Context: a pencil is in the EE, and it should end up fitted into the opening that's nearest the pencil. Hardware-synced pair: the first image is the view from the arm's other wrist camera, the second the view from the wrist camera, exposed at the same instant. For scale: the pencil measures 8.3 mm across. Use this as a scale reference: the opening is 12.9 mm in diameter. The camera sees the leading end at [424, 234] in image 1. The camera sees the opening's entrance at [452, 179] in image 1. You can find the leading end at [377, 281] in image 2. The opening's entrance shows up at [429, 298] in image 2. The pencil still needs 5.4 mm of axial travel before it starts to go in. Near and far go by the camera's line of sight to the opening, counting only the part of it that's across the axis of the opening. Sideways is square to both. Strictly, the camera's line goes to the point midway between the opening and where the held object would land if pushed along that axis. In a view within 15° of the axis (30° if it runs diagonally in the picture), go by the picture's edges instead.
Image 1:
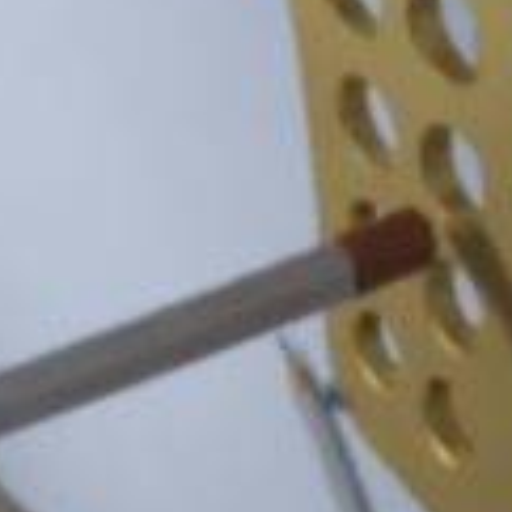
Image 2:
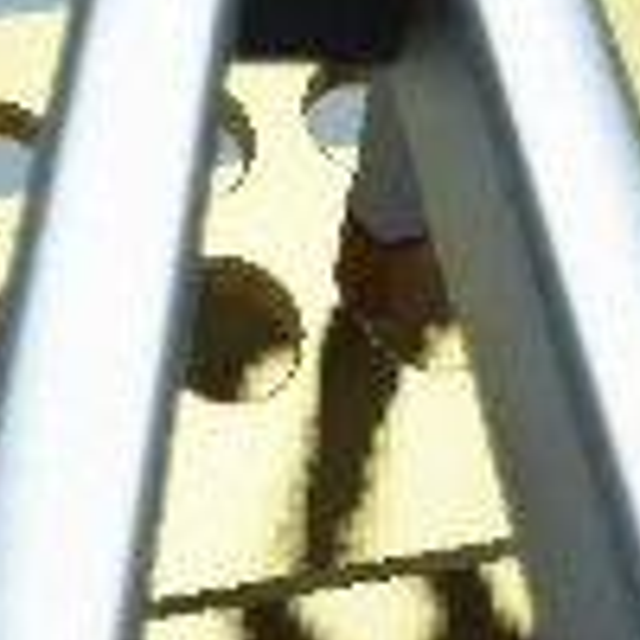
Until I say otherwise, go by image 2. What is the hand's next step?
Swing the pencil's back end 2.7° right and 2.3° toward the camera, pivoting on its leading end. Shift the pencil 5 mm right and 3 mm away from the camera. Then slide it straight in.
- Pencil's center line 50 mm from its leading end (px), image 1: [91, 368]
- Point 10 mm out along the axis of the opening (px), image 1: [396, 204]
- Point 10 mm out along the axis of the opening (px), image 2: [445, 247]
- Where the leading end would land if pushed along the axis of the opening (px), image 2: [369, 308]
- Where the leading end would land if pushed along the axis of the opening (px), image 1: [453, 221]
